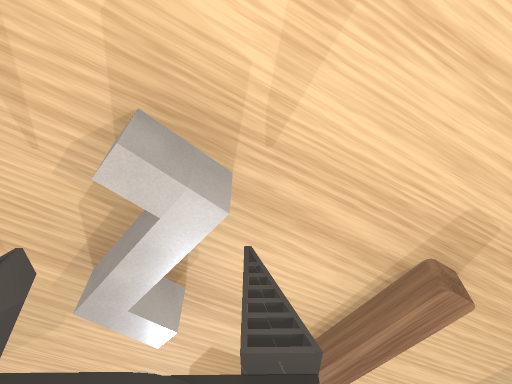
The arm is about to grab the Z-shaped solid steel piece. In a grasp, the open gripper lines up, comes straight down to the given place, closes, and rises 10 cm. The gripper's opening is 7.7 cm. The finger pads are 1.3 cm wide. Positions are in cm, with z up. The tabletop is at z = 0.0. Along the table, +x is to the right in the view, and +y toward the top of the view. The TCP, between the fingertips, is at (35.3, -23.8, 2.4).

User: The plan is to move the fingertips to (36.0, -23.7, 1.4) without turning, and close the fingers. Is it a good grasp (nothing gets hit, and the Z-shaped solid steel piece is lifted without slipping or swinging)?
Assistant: Yes.

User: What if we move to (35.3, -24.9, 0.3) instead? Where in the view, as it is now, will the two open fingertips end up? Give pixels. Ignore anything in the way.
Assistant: (64, 242) and (245, 241)
